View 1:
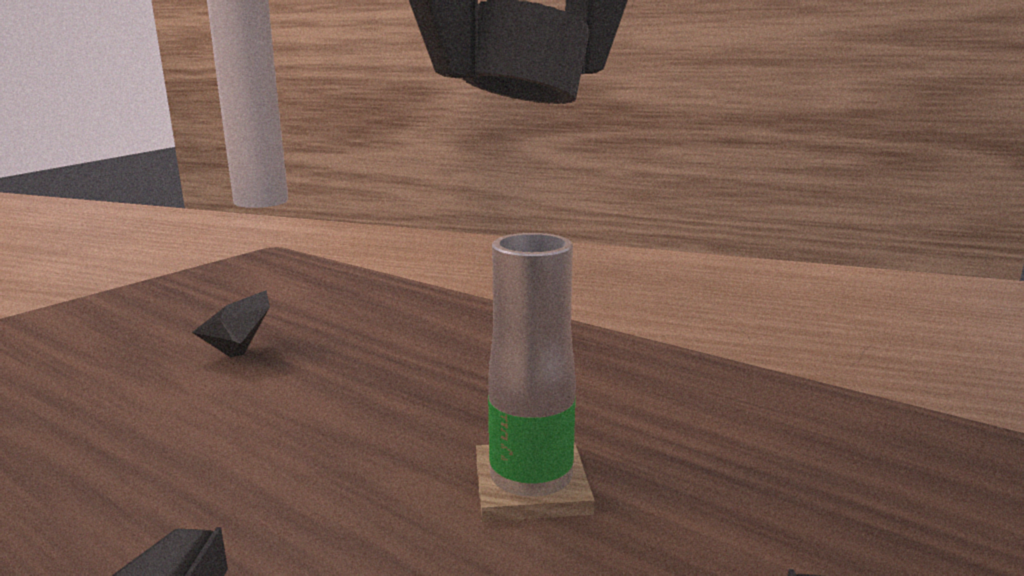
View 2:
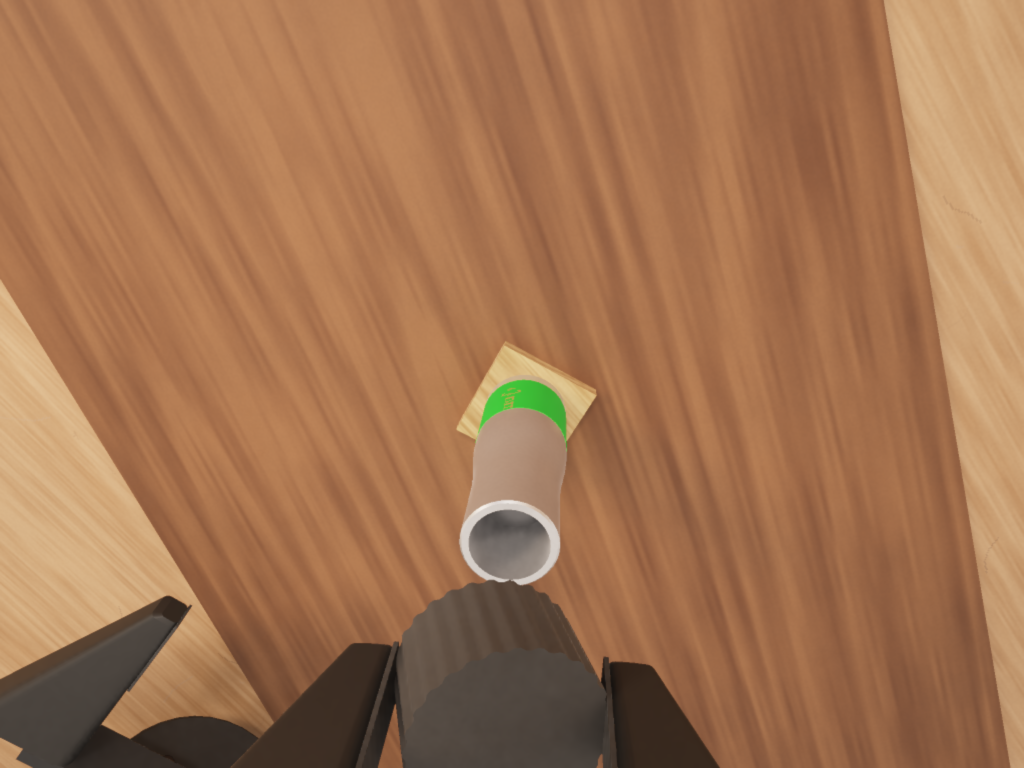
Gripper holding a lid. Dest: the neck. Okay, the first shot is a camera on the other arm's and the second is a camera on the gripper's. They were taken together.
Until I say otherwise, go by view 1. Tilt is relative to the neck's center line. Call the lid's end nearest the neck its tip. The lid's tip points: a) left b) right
a

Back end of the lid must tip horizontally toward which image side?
Left

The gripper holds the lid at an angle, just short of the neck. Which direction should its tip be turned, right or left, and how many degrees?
Right, 11 degrees

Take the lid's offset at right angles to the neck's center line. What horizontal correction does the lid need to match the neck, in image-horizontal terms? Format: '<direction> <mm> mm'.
right 3.3 mm

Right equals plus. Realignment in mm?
3.3 mm

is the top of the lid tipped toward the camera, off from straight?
no

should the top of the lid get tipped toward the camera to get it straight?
yes

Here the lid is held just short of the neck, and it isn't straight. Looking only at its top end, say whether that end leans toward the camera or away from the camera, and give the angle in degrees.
Away from the camera, 14°

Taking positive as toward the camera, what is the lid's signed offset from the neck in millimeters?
-2.9 mm
